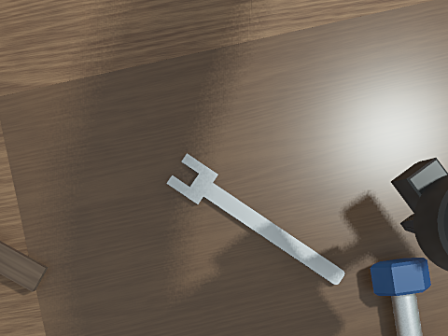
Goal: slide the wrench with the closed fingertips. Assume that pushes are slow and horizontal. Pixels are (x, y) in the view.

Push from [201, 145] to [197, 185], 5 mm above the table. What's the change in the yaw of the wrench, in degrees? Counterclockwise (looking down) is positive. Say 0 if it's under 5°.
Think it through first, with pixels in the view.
In the view, it goes mostly down.
The center of mass is at [250, 218].
The push's line passes left of the center of mass.
Pushing down, left of the center of mass, turns it counterclockwise.
Answer: 13
